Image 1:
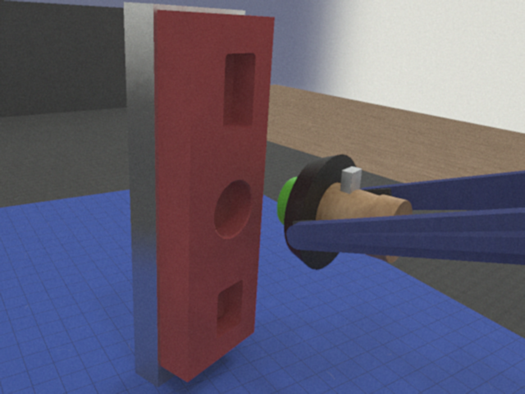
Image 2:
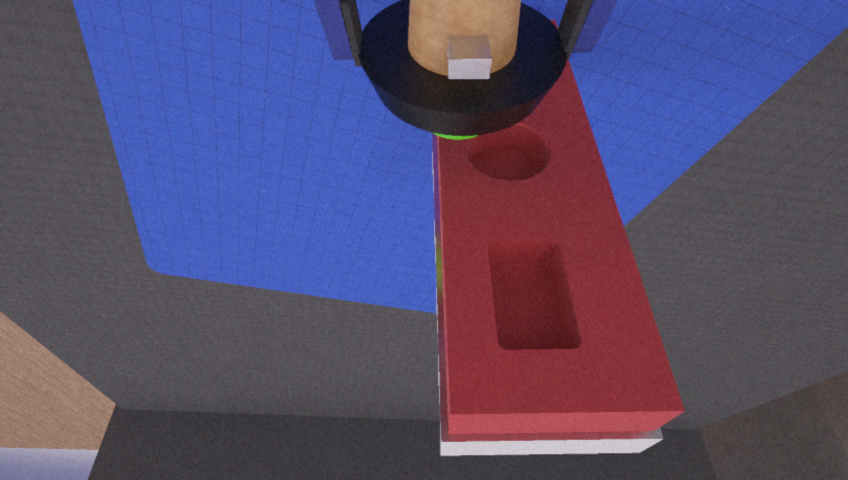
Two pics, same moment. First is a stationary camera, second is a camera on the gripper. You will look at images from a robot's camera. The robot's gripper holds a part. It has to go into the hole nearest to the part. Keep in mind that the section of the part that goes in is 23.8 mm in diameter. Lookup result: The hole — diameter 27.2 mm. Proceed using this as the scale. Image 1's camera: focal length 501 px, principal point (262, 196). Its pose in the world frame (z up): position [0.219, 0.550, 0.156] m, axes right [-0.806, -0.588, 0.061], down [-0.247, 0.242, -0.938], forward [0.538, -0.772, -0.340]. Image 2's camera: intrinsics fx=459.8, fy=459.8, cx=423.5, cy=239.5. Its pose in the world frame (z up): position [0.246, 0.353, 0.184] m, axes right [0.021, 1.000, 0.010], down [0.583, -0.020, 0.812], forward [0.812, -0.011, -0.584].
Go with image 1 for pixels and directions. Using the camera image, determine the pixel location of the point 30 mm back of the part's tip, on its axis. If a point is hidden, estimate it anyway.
(347, 217)

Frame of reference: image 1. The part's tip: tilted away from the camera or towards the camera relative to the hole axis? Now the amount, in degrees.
Away, 1.6°

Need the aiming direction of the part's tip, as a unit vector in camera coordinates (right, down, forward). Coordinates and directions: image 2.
[0.00, 0.56, 0.83]

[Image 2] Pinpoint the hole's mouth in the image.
(507, 149)

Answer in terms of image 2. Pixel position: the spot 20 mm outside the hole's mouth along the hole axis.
(516, 99)

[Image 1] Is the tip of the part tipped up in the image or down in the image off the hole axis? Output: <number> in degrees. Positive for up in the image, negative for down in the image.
-0.8

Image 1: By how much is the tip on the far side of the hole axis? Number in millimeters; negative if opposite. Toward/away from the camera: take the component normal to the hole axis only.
14.3

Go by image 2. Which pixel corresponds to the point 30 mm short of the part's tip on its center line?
(464, 13)

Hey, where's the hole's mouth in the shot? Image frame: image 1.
(234, 209)

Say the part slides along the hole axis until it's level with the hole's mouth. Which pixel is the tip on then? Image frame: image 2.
(454, 160)

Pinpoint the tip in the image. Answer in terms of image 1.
(290, 201)

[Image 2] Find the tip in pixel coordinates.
(456, 112)

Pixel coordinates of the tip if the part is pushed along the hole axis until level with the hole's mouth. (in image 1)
(257, 191)

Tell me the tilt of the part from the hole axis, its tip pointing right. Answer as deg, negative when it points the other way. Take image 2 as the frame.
-1.3
